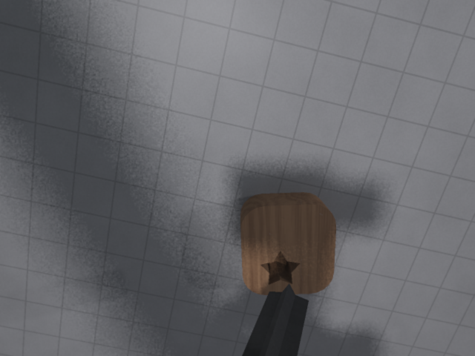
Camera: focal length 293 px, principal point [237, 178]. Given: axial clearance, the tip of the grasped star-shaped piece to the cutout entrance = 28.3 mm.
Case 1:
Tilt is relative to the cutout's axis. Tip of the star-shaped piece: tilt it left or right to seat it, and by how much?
Left by 19.9°

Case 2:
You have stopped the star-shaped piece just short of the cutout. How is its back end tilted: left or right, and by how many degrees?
Left, 19.9°

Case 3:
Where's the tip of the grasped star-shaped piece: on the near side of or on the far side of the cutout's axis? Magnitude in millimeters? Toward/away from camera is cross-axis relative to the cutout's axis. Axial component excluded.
4 mm to the near side

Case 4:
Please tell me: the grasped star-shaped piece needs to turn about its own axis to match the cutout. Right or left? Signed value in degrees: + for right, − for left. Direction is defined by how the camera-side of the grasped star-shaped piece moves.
-2.2

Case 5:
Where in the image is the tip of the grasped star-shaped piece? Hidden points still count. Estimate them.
[288, 299]

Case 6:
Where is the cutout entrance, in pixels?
[280, 269]

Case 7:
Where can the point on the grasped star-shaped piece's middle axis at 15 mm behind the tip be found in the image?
[280, 325]

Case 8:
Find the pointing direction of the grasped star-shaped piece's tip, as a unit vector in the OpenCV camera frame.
[0.35, -0.25, 0.90]

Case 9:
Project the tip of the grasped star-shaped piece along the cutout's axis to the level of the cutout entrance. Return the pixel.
[279, 263]

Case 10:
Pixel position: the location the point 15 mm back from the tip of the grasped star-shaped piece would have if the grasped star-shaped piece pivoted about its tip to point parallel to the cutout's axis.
[295, 326]
